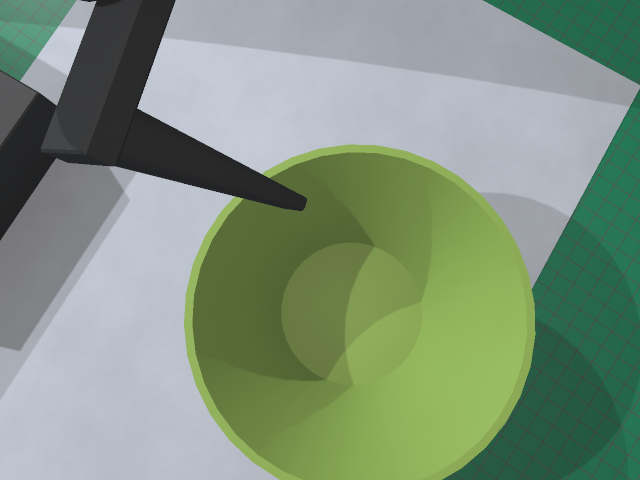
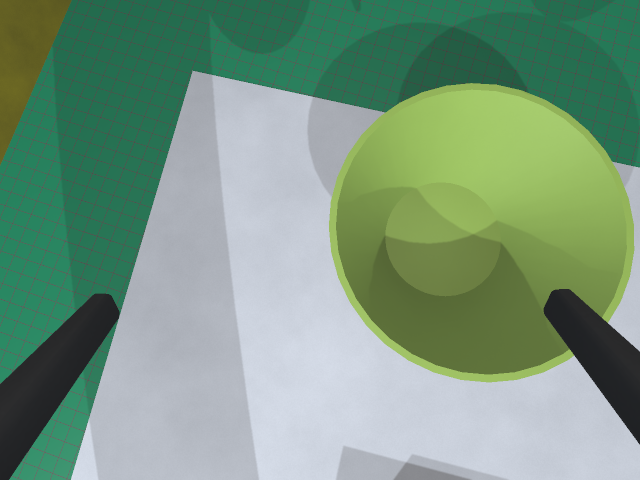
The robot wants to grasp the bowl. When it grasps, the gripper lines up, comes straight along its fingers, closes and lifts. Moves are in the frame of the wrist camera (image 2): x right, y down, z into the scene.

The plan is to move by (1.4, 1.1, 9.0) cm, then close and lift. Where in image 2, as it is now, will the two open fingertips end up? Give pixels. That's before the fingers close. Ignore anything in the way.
(251, 292) and (453, 291)

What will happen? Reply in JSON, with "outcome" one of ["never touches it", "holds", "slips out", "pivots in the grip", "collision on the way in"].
{"outcome": "pivots in the grip"}

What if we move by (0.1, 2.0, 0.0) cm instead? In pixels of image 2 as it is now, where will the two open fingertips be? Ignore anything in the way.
(118, 391) and (549, 390)

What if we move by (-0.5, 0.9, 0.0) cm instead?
(96, 344) and (527, 341)
